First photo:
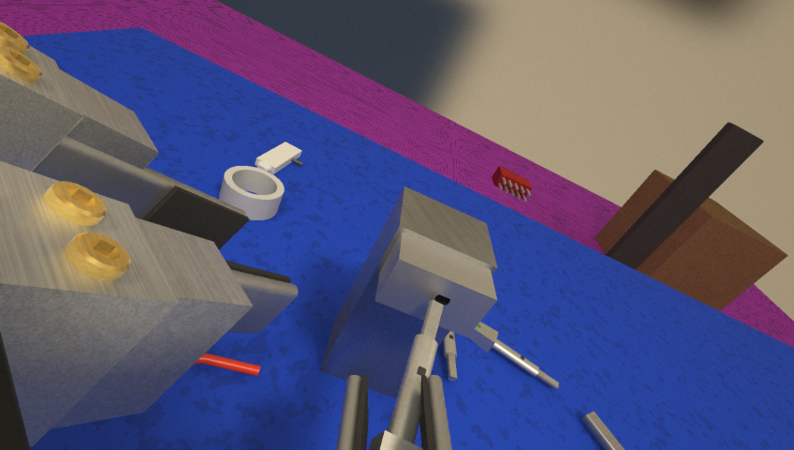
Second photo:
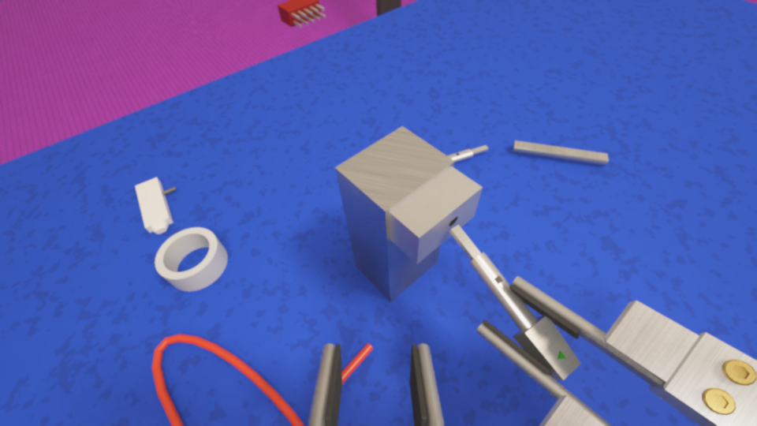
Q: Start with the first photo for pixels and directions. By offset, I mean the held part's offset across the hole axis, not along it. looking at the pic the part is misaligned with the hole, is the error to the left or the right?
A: to the left
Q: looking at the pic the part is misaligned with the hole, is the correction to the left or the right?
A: to the right
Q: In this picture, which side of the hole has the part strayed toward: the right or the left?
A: It has strayed toward the left.
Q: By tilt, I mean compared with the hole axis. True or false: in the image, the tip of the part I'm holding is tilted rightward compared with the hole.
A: True
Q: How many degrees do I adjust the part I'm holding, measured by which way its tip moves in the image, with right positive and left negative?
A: -13°
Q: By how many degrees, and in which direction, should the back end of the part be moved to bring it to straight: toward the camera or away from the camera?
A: 10°, toward the camera
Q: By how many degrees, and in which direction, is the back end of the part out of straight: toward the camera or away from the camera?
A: 10°, away from the camera
